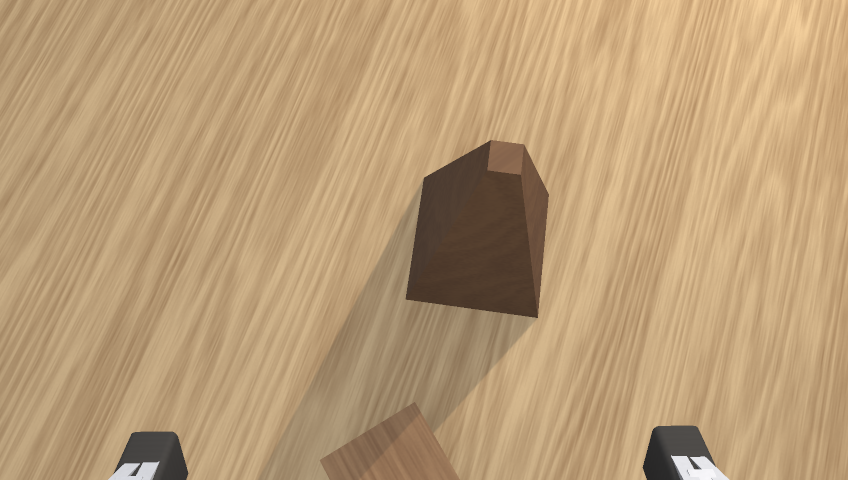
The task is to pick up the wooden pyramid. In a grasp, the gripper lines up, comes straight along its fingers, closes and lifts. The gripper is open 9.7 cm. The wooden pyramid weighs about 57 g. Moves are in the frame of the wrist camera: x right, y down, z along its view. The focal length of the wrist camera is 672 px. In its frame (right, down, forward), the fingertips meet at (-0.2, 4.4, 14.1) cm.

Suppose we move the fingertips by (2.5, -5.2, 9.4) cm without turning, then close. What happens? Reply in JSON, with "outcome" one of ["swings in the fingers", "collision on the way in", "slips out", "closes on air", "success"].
{"outcome": "success"}
